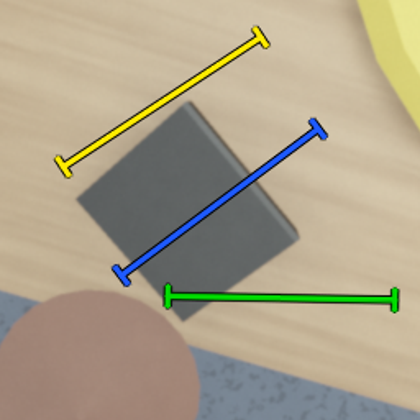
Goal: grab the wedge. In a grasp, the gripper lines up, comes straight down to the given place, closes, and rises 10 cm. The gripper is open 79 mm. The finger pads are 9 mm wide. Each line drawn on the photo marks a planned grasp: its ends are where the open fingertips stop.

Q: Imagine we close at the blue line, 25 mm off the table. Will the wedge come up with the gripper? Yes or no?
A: No
